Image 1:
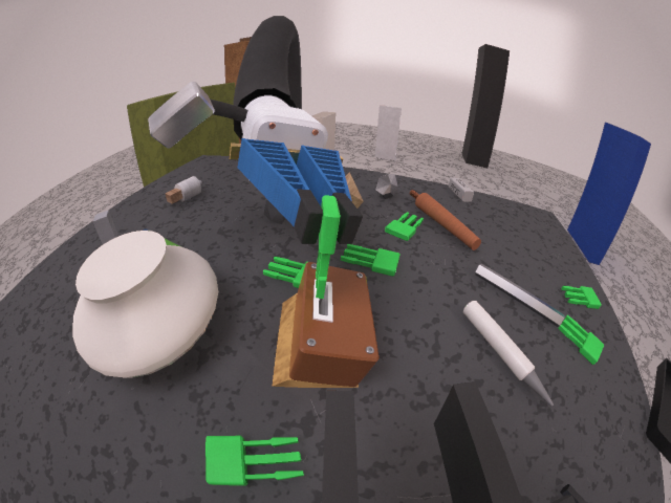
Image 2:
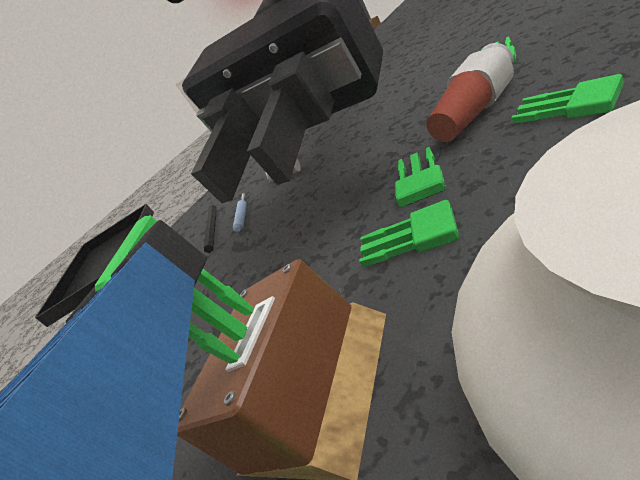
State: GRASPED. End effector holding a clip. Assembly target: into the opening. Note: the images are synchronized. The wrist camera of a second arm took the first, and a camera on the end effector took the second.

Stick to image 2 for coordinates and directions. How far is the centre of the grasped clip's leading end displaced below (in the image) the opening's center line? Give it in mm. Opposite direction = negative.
2.6
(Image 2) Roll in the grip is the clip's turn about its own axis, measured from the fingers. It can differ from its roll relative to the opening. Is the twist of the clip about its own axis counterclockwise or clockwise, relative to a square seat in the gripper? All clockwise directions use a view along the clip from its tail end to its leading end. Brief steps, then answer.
Across its leading end, its midline runs from [233, 362] to [250, 309]
Square in the fingers, that would run from [240, 359] to [243, 313]
So it's rolled about 19° clockwise
Answer: Clockwise
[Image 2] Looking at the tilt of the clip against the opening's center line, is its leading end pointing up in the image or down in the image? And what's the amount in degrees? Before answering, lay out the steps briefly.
Leading end at [242, 334]
30 mm back along its center line: [173, 285]
If it were straight, that would be at [172, 281]
The difference has a component of 2.6 px down in the image
At about 3.34 px/mm, that's 2.6 / 3.34 = 0.8 mm
Its tail end leans asin(0.8 / 30) = 2° that way, so its leading end points up in the image
Answer: Up, 2 deg
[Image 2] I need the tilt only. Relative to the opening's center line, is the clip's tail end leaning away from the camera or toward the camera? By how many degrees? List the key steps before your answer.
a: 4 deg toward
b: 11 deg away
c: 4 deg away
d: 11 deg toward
If it were straight, the clip would be seen about 70° from end-on
It's seen about 59° from end-on
Its tail end leans 70 - 59 = 11° toward the camera, so its leading end points away from the camera
Answer: d
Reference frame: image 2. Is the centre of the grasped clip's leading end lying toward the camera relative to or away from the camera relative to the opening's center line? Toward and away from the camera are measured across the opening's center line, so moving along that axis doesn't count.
Toward
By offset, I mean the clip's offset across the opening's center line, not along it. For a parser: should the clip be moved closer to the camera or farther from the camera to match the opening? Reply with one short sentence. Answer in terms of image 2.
It should be moved farther from the camera.
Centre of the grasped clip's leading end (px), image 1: [319, 286]
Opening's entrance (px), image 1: [323, 298]
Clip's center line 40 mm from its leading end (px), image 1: [328, 220]
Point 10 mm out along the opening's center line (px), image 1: [328, 286]
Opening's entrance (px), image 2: [249, 330]
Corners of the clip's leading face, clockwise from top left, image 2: [246, 310], [254, 307], [237, 361], [228, 364]
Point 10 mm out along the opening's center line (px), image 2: [228, 314]
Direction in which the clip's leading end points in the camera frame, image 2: [0.61, 0.61, 0.51]
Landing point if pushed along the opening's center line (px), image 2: [249, 340]
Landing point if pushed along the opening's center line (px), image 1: [317, 290]
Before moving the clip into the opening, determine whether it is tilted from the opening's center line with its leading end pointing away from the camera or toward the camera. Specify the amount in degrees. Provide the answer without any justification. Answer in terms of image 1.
Toward, 5 deg
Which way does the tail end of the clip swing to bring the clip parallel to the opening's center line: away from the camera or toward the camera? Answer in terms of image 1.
Toward
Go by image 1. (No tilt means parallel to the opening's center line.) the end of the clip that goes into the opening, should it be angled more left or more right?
left
